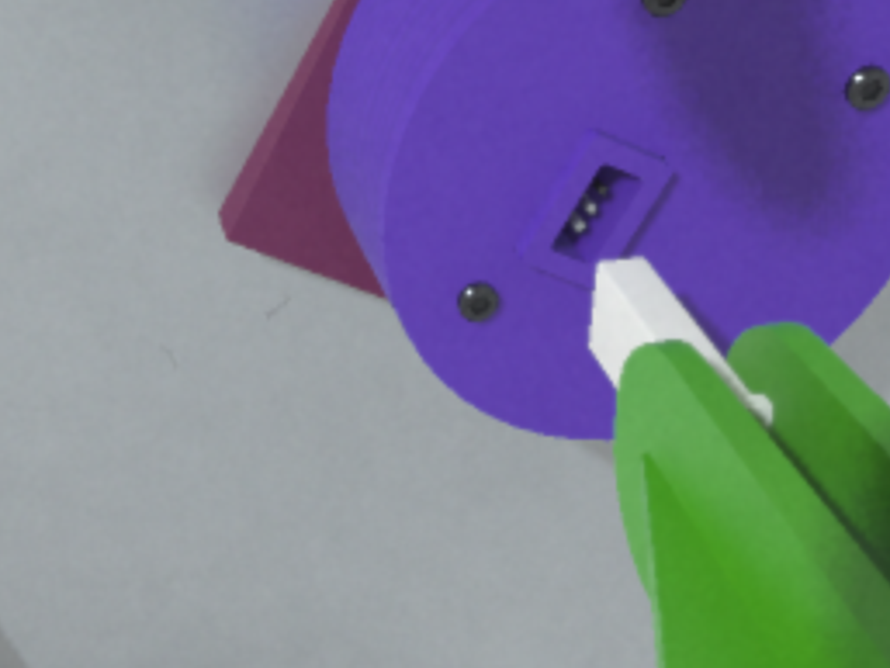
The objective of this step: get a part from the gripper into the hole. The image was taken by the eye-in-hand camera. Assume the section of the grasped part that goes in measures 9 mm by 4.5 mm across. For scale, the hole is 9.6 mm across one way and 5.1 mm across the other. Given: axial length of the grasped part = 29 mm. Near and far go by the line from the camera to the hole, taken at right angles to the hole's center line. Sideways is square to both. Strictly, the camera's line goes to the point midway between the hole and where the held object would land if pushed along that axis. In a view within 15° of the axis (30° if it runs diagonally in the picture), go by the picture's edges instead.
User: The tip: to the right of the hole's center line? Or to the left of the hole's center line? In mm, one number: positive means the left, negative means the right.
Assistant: 3.4
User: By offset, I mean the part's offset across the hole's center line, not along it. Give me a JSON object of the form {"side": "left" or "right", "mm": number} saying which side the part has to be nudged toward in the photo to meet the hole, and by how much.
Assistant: {"side": "right", "mm": 3.4}
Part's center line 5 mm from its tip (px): (633, 327)
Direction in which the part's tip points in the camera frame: [-0.07, -0.59, 0.80]
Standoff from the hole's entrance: 10.2 mm
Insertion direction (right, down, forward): [-0.10, -0.60, 0.79]
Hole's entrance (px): (596, 215)
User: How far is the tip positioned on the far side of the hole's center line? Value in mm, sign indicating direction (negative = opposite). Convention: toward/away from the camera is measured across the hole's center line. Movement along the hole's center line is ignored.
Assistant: 2.5
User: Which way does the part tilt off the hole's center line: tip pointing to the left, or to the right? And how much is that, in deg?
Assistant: Right, 1 deg
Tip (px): (616, 302)
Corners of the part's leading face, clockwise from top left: (596, 261), (645, 255), (634, 342), (587, 348)
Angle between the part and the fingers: 0 deg
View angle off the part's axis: 33 deg
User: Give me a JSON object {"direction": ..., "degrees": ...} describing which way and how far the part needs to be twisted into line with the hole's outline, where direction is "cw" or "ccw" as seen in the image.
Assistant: {"direction": "cw", "degrees": 28}
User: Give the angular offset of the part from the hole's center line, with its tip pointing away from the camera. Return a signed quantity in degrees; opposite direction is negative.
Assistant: 2
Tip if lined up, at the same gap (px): (633, 261)
